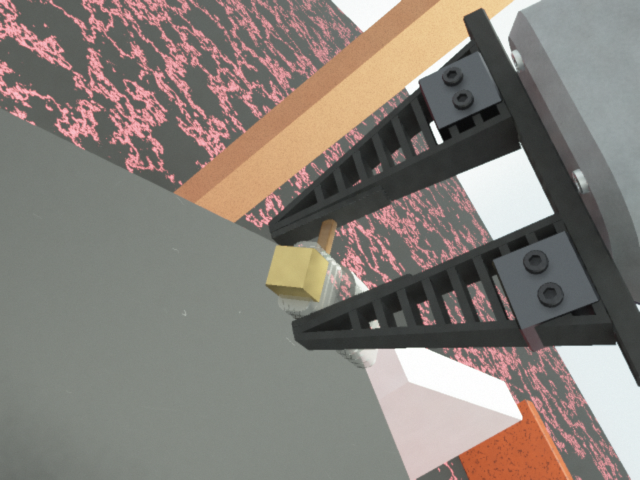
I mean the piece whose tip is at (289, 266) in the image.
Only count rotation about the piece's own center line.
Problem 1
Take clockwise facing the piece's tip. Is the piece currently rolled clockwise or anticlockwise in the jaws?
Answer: Clockwise
